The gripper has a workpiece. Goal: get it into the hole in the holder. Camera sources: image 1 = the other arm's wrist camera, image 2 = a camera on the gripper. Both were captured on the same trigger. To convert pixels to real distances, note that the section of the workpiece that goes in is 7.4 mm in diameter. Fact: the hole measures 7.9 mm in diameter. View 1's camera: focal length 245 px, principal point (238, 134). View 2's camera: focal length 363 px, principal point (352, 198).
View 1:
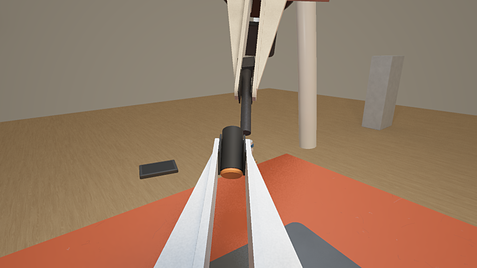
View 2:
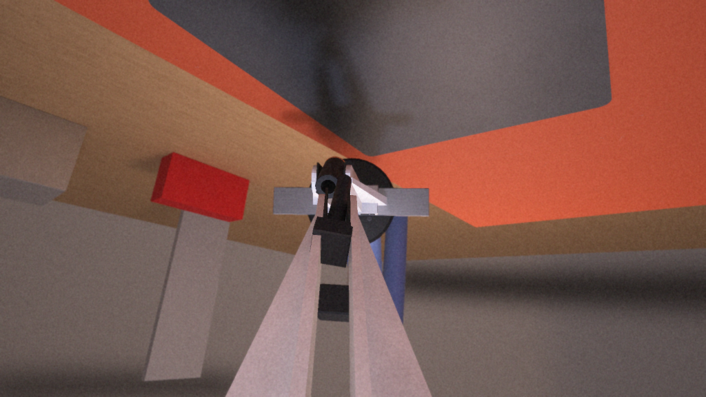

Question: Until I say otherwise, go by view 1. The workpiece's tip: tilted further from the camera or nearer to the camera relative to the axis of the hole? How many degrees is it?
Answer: 0°

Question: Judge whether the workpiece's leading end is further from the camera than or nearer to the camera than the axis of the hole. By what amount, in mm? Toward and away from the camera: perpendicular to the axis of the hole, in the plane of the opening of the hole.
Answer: further, 3.6 mm

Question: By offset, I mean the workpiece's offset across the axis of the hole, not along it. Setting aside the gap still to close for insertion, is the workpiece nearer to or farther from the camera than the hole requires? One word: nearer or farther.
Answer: farther

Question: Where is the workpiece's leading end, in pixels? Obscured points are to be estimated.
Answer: (245, 133)

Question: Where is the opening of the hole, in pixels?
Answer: (232, 130)

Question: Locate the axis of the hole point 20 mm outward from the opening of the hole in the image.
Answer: (233, 106)

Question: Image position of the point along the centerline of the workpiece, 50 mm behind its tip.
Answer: (246, 77)

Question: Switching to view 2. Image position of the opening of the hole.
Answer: (328, 186)

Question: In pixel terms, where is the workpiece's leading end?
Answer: (344, 181)

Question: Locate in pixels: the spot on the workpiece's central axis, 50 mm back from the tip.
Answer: (334, 227)

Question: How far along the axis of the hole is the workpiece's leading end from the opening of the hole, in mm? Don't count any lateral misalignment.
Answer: 0.5 mm

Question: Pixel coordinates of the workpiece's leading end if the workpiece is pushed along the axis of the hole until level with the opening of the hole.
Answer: (344, 180)

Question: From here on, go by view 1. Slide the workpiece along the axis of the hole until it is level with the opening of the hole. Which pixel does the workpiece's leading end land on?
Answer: (245, 133)

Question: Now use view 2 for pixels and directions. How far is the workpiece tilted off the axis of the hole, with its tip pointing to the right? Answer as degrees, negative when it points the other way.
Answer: -1
